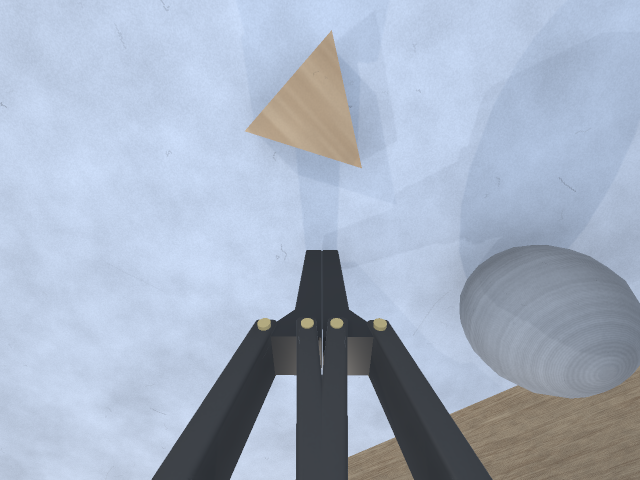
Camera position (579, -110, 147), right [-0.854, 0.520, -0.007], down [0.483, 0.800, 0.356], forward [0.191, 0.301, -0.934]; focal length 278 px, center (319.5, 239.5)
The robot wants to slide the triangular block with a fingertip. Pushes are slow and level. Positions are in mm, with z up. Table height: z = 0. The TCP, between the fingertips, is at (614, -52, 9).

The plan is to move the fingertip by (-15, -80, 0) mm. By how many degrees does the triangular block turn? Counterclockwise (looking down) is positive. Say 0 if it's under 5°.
-36
